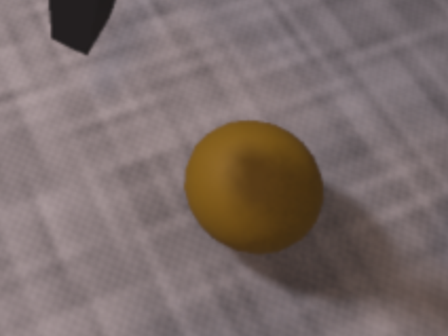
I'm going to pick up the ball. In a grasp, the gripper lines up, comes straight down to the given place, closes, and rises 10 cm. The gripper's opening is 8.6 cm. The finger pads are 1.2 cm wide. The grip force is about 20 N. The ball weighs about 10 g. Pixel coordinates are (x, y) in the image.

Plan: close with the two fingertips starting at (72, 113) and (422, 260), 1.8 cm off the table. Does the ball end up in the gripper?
Yes.
